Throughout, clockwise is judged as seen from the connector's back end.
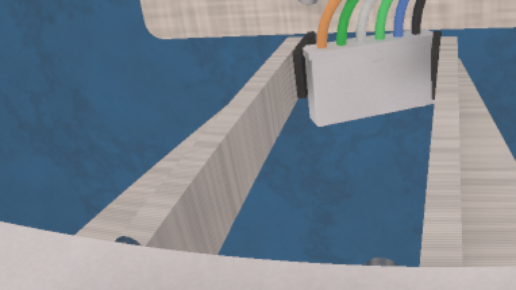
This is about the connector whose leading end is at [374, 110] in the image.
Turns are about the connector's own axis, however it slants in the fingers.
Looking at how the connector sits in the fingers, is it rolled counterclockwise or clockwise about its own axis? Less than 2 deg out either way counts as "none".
counterclockwise
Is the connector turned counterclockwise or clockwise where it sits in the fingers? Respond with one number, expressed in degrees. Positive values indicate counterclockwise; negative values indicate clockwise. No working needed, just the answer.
30
